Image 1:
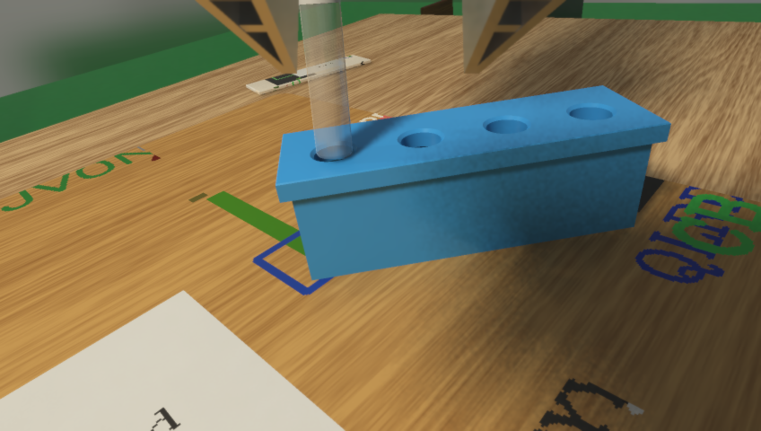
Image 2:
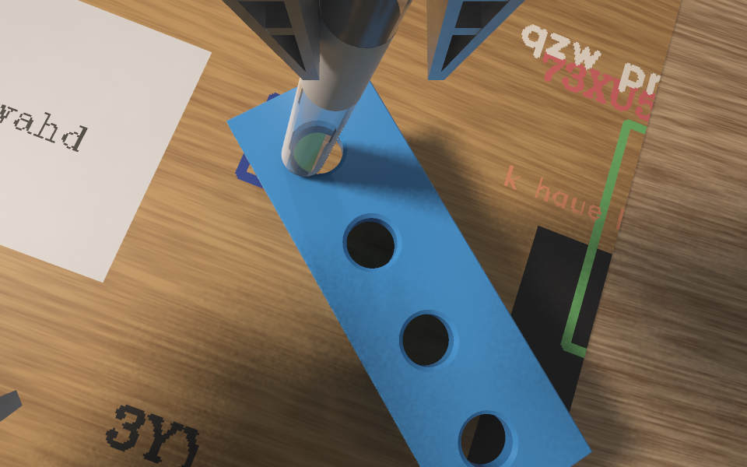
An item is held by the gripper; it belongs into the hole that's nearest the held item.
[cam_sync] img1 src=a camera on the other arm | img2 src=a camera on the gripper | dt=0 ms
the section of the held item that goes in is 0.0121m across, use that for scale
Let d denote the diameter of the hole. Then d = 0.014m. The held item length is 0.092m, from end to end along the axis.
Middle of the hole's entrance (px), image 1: [333, 151]
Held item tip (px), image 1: [334, 154]
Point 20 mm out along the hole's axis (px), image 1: [323, 93]
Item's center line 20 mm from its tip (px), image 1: [328, 92]
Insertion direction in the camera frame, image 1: [0.11, 0.84, 0.54]
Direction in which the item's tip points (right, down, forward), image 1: [0.06, 0.91, 0.41]
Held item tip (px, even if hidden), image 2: [303, 156]
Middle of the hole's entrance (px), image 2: [317, 148]
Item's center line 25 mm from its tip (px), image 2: [316, 121]
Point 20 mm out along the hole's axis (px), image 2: [317, 120]
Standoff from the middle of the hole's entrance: 1.0 mm
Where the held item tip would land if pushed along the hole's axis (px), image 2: [303, 157]
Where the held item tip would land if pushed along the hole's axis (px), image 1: [335, 156]

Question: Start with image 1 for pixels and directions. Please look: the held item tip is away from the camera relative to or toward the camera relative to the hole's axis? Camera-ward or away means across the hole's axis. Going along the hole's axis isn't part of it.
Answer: Toward

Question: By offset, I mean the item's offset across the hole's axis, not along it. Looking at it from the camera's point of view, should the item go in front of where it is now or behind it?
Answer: behind

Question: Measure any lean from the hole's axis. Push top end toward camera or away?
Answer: toward

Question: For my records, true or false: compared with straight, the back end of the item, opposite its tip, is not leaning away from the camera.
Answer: False

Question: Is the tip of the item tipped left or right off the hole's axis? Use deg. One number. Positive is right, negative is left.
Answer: -4.4

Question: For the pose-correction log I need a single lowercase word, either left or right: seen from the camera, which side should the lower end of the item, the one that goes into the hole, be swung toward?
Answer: right

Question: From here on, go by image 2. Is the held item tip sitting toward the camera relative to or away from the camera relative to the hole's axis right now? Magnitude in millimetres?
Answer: 2.5 mm toward
